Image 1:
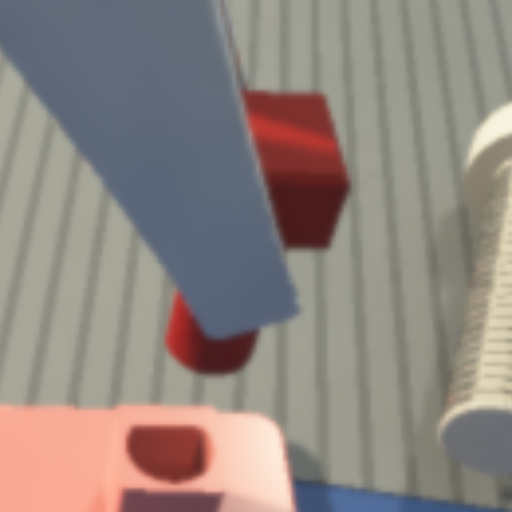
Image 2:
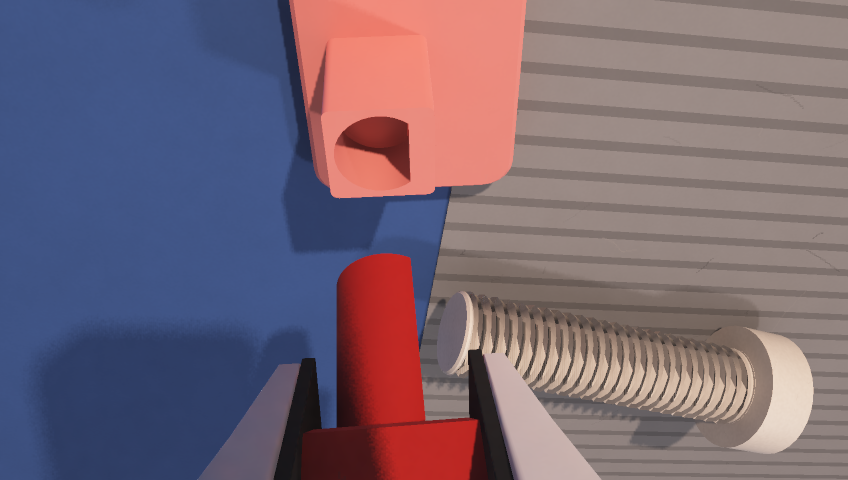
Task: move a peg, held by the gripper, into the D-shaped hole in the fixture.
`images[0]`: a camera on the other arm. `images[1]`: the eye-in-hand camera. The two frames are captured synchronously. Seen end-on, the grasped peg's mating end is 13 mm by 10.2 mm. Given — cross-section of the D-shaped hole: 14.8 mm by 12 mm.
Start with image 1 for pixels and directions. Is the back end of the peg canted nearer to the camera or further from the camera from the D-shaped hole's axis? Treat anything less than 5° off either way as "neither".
neither
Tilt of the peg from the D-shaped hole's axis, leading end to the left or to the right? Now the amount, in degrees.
Left, 1°
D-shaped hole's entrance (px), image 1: x=169, y=447
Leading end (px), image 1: x=209, y=343
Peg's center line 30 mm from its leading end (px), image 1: x=251, y=184
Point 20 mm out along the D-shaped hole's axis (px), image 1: x=187, y=370
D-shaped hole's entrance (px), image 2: x=380, y=155
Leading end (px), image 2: x=384, y=286
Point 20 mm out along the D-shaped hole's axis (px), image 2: x=382, y=242
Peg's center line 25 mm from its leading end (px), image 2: x=393, y=451
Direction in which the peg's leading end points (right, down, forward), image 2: [-0.08, -0.71, 0.70]
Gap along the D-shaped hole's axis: 2.6 cm
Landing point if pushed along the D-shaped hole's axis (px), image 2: x=381, y=166
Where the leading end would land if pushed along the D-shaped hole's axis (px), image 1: x=183, y=447
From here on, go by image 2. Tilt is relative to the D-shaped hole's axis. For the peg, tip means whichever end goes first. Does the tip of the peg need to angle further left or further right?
Further right
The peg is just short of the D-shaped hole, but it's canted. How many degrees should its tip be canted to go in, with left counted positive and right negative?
-2°
